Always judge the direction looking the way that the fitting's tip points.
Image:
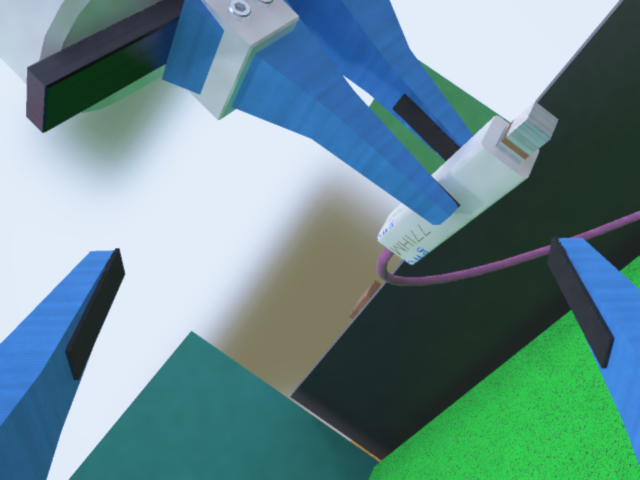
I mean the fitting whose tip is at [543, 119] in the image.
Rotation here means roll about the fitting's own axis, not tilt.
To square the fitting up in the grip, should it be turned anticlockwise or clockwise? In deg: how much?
Anticlockwise, 11.7°
